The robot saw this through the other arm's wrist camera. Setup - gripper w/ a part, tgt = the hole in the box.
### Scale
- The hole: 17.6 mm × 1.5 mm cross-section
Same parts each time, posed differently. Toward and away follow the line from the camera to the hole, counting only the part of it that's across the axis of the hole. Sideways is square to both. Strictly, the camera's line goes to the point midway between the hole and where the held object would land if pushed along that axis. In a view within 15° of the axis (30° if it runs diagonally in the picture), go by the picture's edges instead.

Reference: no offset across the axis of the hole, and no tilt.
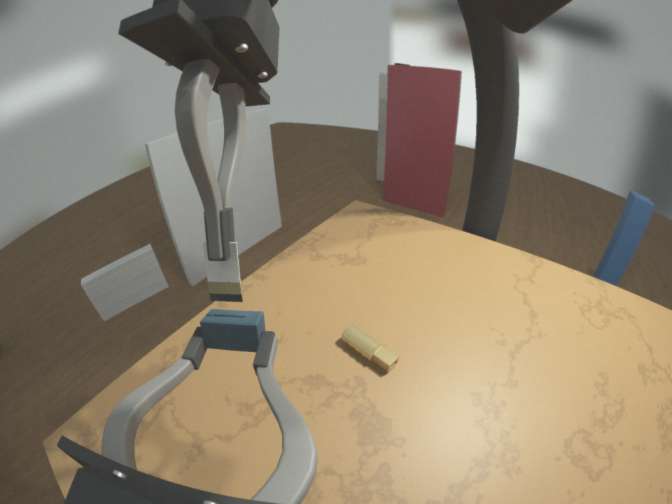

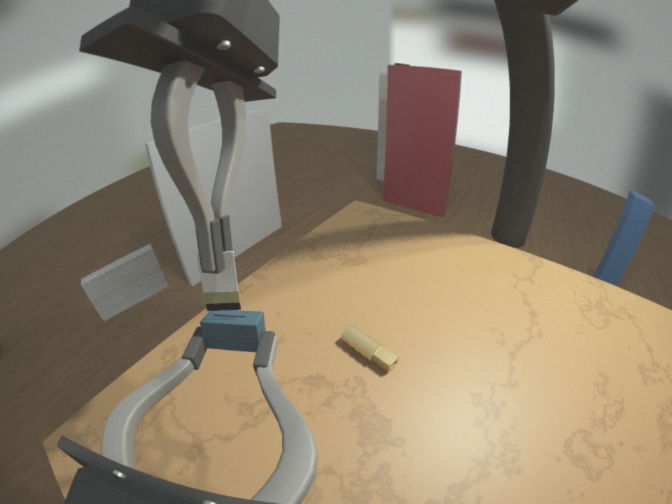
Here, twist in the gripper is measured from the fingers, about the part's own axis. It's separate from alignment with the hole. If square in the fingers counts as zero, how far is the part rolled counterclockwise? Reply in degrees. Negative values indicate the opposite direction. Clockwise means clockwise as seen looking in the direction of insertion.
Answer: 17
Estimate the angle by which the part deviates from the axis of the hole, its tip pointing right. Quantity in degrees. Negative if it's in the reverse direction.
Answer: 2
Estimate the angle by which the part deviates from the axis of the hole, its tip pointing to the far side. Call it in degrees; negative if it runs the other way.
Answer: 5
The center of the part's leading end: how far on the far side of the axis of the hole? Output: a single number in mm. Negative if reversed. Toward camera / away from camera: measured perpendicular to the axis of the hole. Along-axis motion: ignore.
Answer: -4
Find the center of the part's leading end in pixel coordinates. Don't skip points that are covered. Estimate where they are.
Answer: (223,310)
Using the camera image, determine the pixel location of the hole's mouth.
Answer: (228,315)
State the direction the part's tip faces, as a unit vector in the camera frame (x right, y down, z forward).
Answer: [-0.01, 0.94, 0.34]

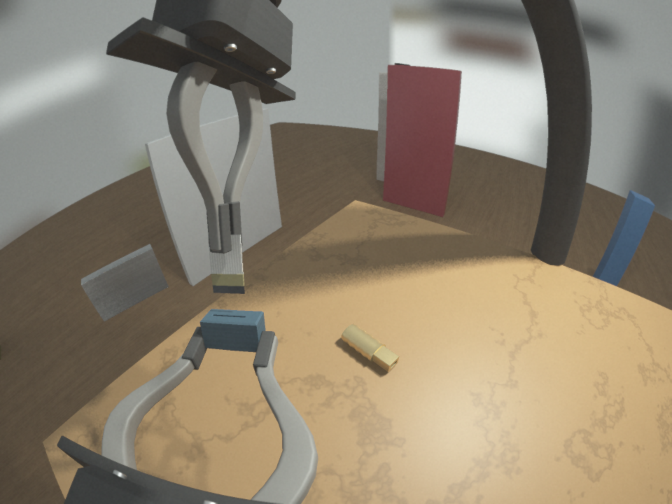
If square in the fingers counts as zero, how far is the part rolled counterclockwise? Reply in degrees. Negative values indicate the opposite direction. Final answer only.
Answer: 16
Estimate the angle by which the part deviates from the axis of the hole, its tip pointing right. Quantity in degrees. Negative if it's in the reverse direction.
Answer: -1
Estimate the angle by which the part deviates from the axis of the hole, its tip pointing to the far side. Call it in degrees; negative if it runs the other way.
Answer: -3
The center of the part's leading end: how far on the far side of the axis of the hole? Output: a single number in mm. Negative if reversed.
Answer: 5
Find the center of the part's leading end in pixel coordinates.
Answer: (229,293)
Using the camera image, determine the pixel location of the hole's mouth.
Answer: (228,315)
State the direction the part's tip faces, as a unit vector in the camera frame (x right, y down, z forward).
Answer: [0.00, 0.98, 0.20]
